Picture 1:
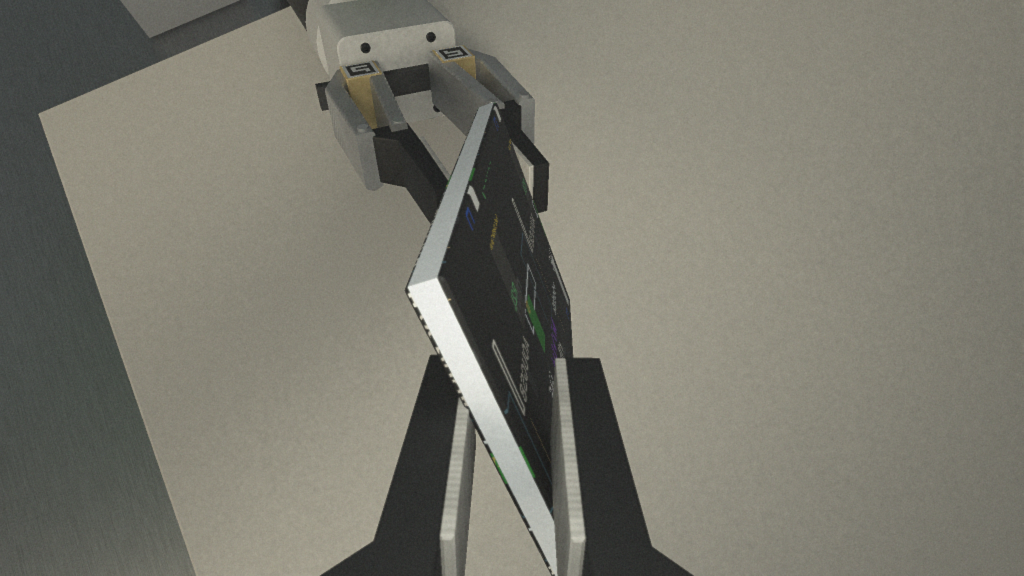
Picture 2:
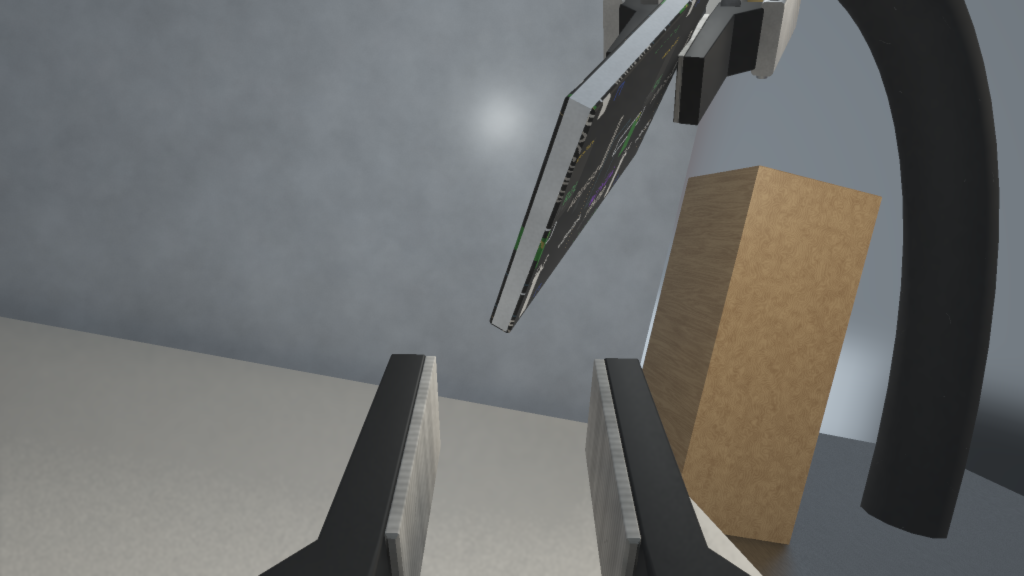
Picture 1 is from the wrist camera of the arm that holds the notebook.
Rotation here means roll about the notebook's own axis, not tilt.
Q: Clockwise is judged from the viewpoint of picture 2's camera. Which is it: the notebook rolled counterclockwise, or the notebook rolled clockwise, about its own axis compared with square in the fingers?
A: Clockwise
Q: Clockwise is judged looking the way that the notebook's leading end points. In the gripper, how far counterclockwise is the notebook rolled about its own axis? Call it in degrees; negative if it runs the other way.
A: 21
